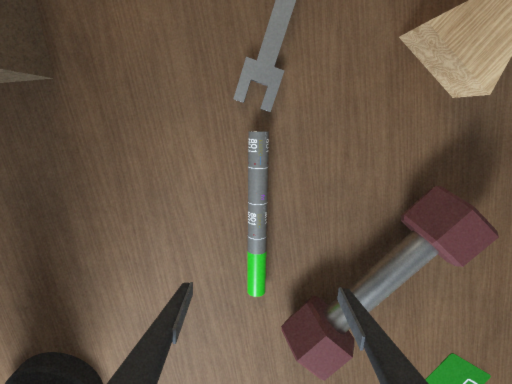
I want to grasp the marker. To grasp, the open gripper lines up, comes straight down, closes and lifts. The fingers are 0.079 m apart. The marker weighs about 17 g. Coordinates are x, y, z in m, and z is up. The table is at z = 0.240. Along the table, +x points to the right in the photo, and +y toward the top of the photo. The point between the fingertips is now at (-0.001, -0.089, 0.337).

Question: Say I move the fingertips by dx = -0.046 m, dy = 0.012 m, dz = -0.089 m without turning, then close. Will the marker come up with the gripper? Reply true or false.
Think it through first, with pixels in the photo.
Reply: Open fingertips: (158, 213) and (254, 217)
Their height above the table: 0.009 m
Way in: a finger hits the marker at (257, 223).
Answer: false
